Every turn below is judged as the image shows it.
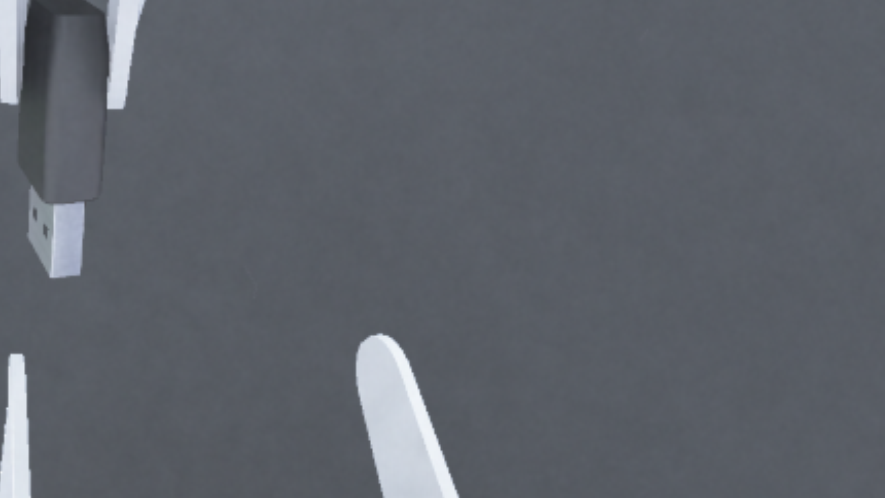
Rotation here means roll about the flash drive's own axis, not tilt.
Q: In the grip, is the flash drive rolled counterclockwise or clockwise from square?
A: counterclockwise
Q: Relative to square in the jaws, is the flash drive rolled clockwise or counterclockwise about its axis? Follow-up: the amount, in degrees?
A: counterclockwise, 19 deg
